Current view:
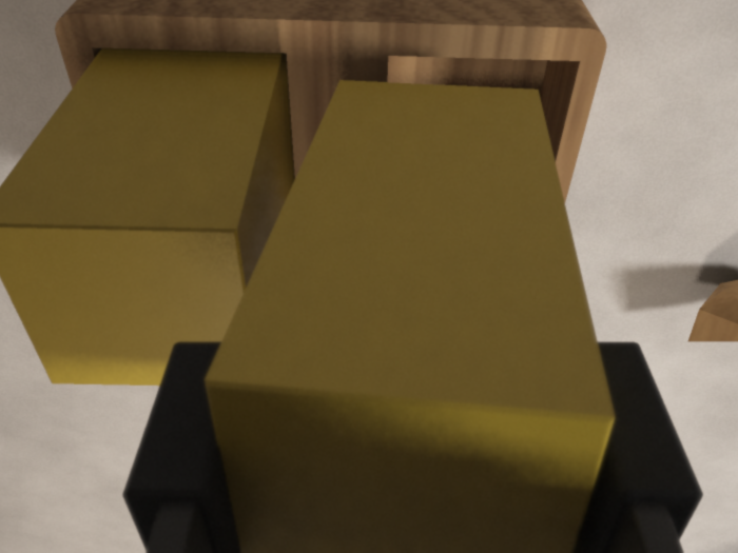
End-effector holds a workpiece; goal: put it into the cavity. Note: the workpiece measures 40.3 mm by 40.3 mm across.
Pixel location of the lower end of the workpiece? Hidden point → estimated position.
[432, 171]
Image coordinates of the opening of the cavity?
[472, 140]
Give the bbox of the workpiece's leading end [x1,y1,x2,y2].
[342, 81, 535, 250]
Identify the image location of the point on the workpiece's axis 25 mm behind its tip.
[426, 233]
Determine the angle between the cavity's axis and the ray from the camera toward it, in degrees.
33
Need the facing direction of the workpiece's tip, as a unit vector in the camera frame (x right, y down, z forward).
[0.11, -0.56, 0.82]
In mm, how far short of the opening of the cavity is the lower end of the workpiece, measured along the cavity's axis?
16.8 mm
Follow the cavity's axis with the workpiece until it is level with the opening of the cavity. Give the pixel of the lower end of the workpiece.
[428, 130]
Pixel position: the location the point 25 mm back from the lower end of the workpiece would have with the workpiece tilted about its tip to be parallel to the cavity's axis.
[440, 246]
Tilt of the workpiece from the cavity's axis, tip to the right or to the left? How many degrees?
5 degrees right
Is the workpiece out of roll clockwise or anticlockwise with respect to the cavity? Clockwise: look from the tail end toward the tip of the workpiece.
Anticlockwise
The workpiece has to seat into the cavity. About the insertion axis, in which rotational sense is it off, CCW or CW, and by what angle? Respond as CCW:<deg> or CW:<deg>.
CCW:2
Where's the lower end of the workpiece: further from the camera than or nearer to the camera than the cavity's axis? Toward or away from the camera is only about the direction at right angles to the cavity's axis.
Nearer
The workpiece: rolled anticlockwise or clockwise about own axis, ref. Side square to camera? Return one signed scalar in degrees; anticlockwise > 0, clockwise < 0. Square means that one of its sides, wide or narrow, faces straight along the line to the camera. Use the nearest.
+2
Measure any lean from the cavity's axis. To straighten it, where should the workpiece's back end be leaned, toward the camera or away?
It should be leaned away from the camera.
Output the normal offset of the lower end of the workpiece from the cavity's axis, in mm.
11.2
